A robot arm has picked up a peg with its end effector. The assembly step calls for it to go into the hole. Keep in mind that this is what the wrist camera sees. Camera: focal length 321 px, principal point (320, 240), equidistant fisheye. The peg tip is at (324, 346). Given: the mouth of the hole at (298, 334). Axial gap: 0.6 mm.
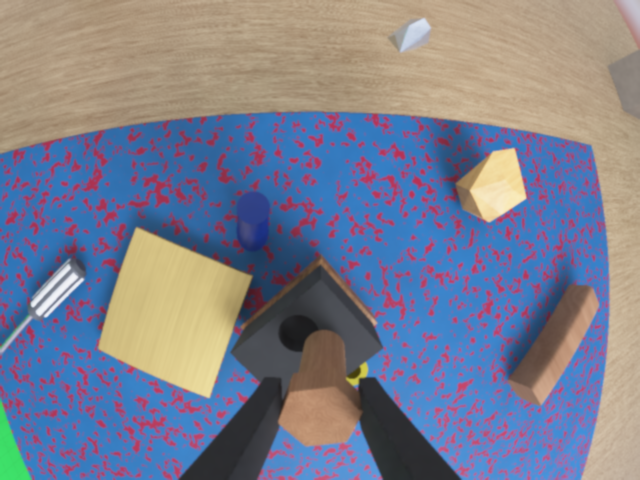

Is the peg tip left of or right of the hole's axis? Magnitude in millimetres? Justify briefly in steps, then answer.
Tip at (324, 346), hole at (298, 334)
Gap along the axis ≈ 0.6 mm
Pushed straight in, it lands at (324, 346)
Its miss has a component of 26.5 px right
Scale that way ≈ 1.65 px/mm
Offset = 26.5 / 1.65 = 16.1 mm
=> Right, 16.1 mm
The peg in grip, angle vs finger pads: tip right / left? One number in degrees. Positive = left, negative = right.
-2
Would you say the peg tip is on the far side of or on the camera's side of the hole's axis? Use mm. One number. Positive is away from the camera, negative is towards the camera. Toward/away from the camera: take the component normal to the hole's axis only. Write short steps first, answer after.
Tip at (324, 346), hole at (298, 334)
Gap along the axis ≈ 0.6 mm
Pushed straight in, it lands at (324, 346)
Its miss has a component of 10.9 px away from the camera
Scale that way ≈ 1.48 px/mm
Offset = 10.9 / 1.48 = 7.4 mm
=> 7.4
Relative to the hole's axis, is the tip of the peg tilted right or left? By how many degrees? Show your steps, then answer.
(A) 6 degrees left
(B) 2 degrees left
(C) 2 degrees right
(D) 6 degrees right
Tip at (324, 346)
50 mm back along its center line: (321, 392)
If it were straight, that would be at (325, 391)
The difference has a component of 4.5 px left
At about 2.15 px/mm, that's 4.5 / 2.15 = 2.1 mm
Its back end leans asin(2.1 / 50) = 2° that way, so its tip points right
=> C
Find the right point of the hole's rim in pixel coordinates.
(319, 335)
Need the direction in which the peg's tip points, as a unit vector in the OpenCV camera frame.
[0.04, -0.12, 0.99]
